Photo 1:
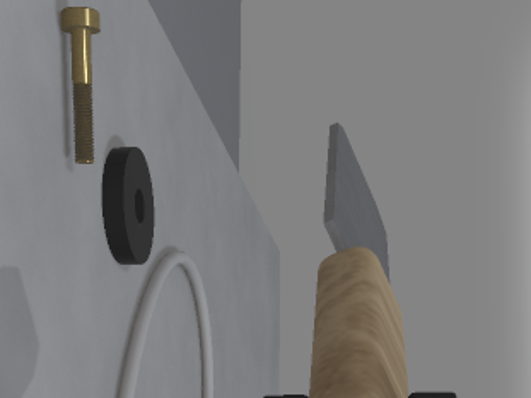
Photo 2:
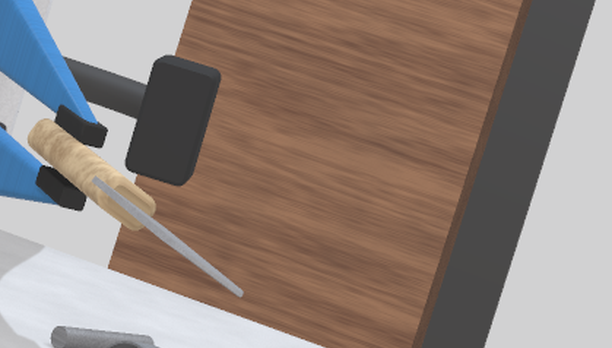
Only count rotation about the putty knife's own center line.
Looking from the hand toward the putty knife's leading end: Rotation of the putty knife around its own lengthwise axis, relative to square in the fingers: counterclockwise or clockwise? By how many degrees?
counterclockwise, 21°
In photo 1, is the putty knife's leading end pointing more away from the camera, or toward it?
away
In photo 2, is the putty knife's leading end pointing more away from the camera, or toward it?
toward
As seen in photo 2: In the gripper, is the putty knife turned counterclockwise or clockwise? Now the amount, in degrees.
clockwise, 21°
